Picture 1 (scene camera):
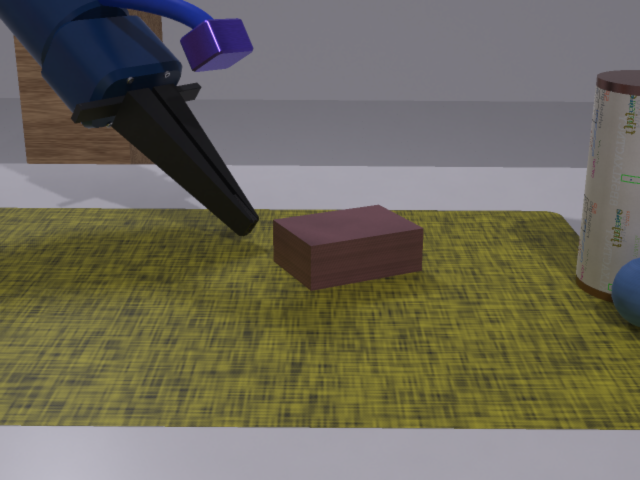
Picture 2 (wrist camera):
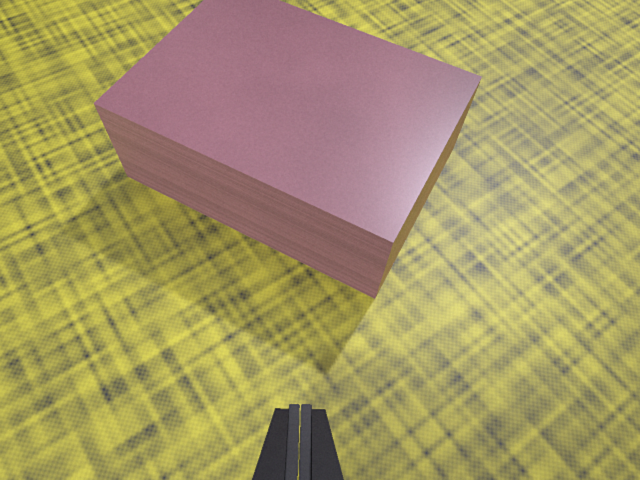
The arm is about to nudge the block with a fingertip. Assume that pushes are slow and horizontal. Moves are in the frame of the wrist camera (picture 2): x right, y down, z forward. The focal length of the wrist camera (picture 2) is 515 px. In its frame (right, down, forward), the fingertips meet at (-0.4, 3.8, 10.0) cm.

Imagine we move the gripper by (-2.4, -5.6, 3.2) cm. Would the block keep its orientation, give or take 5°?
No
